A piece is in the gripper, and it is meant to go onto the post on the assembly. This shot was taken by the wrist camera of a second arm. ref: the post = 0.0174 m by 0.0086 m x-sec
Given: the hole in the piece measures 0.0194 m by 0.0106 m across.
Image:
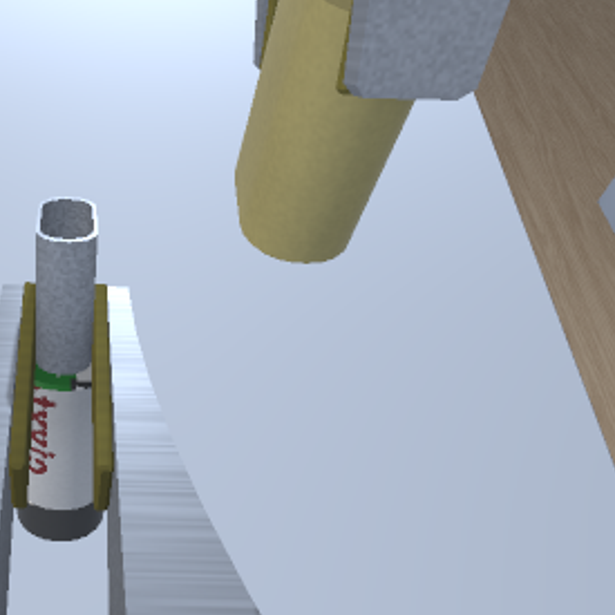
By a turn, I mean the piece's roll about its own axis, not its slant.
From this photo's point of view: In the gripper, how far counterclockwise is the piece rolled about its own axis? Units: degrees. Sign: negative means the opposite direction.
-4
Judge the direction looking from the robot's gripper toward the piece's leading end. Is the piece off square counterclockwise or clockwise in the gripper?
clockwise
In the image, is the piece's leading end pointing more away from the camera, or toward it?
away
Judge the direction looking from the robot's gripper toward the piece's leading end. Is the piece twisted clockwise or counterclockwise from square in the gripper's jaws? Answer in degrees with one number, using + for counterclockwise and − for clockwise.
-4
